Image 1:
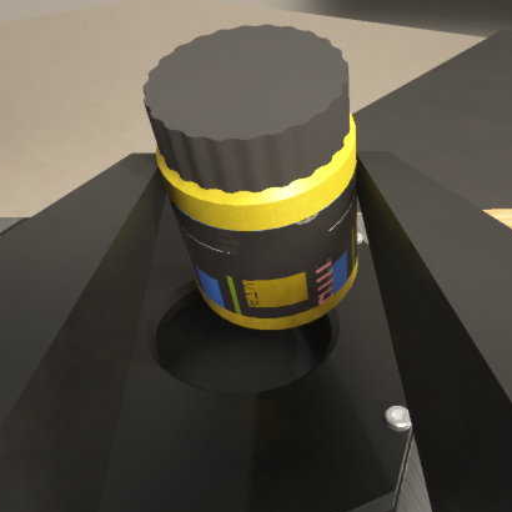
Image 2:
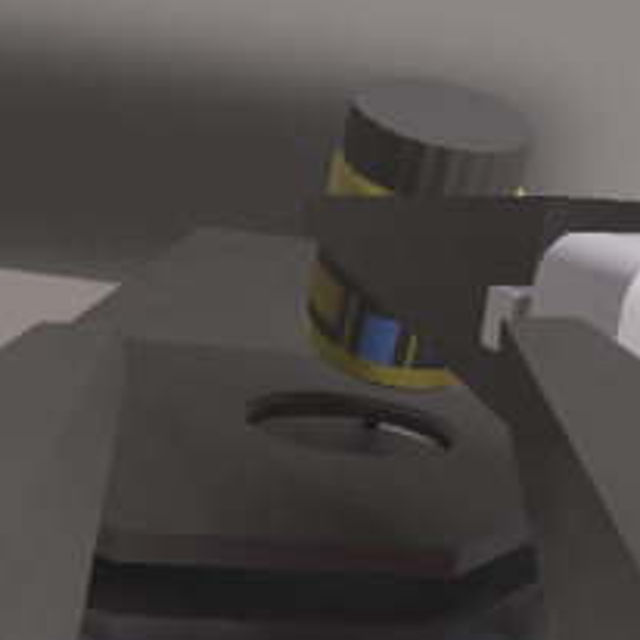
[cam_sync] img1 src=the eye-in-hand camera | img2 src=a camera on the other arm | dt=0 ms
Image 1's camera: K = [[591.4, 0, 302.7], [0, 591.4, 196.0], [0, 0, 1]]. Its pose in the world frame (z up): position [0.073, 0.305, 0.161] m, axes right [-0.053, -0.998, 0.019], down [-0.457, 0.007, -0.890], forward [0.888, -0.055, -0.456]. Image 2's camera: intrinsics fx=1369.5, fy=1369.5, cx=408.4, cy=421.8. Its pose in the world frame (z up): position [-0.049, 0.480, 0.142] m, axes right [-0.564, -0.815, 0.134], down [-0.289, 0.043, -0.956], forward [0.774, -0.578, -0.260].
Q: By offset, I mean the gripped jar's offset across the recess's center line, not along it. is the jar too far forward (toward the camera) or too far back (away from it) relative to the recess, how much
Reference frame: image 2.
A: too far back, 5.6 mm
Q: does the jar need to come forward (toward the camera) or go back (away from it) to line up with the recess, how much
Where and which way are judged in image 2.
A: forward, 5.6 mm
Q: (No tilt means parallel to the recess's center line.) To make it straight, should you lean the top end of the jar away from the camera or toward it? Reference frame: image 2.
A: away
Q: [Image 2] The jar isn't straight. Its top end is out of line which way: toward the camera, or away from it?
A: toward
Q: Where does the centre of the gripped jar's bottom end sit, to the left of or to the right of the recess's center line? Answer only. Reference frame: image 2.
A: Right
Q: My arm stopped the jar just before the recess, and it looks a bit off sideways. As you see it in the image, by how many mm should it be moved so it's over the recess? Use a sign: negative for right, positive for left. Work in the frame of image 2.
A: +6.7 mm
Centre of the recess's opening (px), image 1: (244, 322)
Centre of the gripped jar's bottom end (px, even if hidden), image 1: (277, 265)
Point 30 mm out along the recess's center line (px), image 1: (241, 223)
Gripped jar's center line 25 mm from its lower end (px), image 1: (265, 194)
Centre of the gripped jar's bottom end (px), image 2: (390, 346)
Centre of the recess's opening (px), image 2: (350, 421)
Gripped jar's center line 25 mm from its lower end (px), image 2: (413, 247)
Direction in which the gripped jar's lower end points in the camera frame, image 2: [-0.20, 0.82, 0.53]
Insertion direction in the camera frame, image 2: [-0.13, 0.96, 0.26]
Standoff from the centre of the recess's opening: 17.3 mm
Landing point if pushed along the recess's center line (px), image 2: (381, 419)
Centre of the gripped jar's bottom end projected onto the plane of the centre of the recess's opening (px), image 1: (277, 319)
